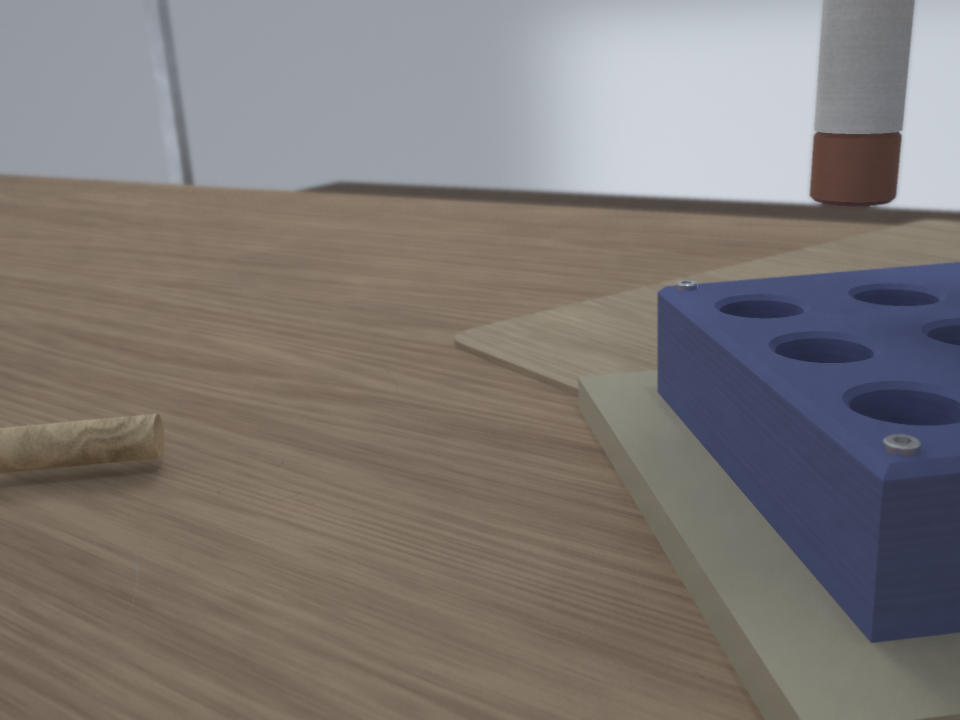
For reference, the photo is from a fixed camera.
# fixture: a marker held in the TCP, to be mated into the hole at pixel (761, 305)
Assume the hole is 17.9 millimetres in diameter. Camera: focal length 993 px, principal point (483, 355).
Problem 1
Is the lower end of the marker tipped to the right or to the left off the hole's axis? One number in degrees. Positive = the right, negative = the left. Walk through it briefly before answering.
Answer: Lower end at (851, 200)
30 mm back along its center line: (864, 49)
If it were straight, that would be at (860, 50)
The difference has a component of 3.7 px to the right
At about 5.37 px/mm, that's 3.7 / 5.37 = 0.7 mm
Its upper end leans asin(0.7 / 30) = 1° that way, so its lower end points to the left
Answer: -1
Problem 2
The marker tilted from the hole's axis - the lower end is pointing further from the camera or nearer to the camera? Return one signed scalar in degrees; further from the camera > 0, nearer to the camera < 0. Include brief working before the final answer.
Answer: If it were straight, the marker would be seen about 81° from end-on
It's seen about 81° from end-on
Its upper end leans 81 - 81 = 0°
Answer: 0
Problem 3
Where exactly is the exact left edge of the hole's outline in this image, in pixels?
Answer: (719, 304)
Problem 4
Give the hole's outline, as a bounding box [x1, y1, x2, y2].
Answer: [719, 295, 804, 316]
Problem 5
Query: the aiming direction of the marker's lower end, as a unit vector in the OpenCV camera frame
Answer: [0.03, 0.95, 0.30]
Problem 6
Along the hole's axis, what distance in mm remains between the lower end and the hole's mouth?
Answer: 22.5 mm
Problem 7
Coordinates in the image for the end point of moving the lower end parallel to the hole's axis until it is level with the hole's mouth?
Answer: (845, 305)
